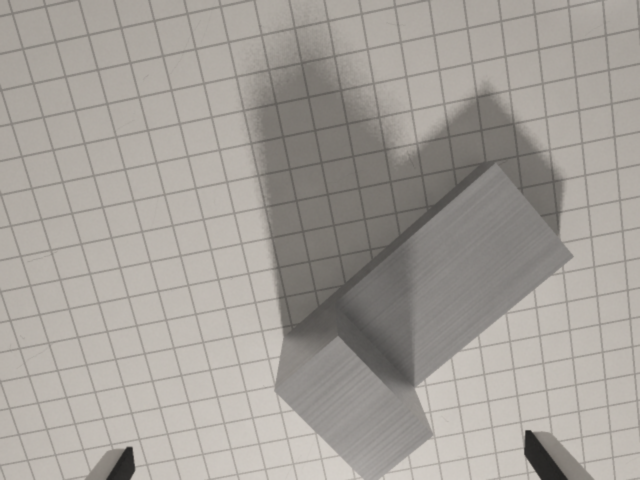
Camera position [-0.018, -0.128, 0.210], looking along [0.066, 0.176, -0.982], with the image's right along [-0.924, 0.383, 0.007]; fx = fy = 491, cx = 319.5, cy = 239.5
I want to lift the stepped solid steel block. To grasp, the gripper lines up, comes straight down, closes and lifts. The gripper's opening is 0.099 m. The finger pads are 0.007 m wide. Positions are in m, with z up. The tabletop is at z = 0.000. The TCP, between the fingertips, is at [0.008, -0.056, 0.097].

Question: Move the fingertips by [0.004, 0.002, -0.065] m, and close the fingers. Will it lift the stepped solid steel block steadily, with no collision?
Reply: No
